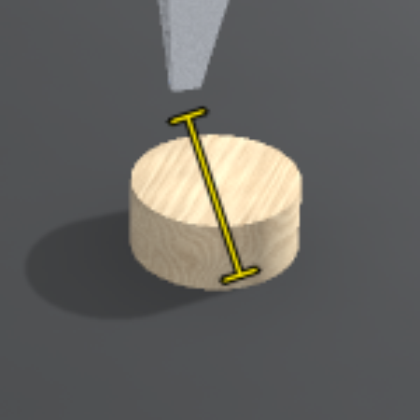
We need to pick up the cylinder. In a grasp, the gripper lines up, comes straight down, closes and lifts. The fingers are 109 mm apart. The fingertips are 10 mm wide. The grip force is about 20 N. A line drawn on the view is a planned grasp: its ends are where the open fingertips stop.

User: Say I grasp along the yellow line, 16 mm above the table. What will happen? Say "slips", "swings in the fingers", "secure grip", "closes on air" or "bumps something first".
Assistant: secure grip
